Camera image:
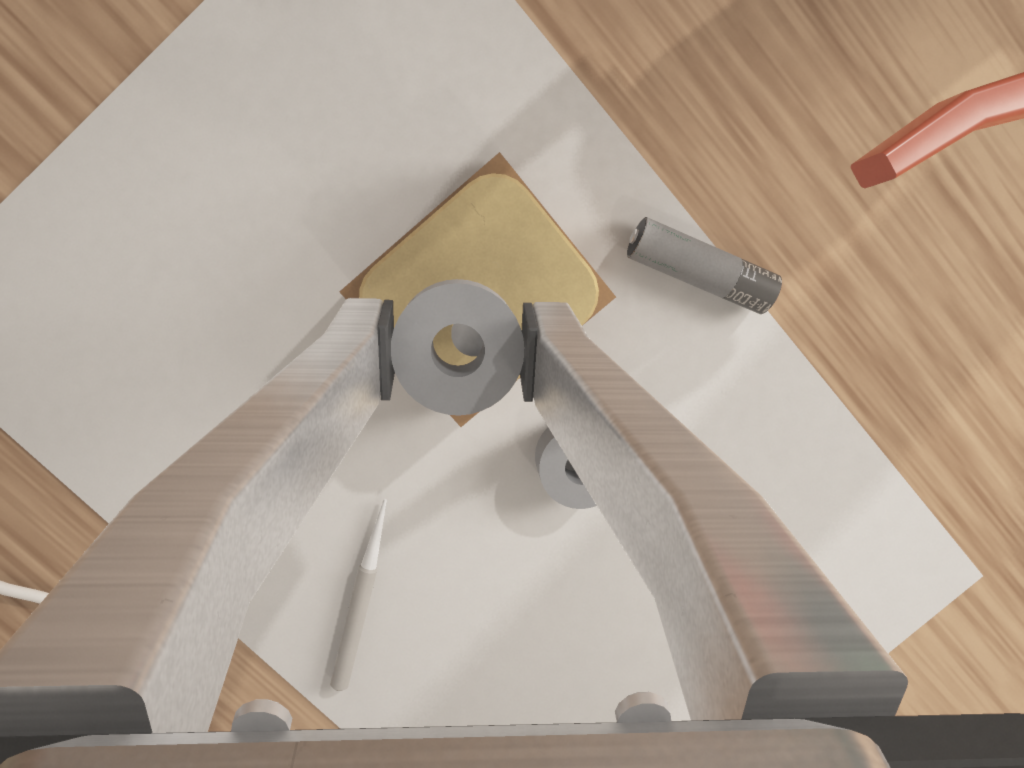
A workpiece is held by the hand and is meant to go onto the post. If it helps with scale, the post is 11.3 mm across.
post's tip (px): [474, 334]
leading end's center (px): [457, 340]
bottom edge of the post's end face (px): [474, 356]
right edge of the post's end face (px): [496, 333]
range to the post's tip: 18.5 cm
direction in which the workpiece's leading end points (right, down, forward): [-0.07, -0.20, 0.98]
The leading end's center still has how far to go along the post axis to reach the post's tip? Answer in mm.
Can't tell exactly from nearly end-on: probably 0 to 16 mm. A look from the side would help.
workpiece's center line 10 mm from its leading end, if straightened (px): [457, 347]
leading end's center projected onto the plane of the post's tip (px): [457, 336]
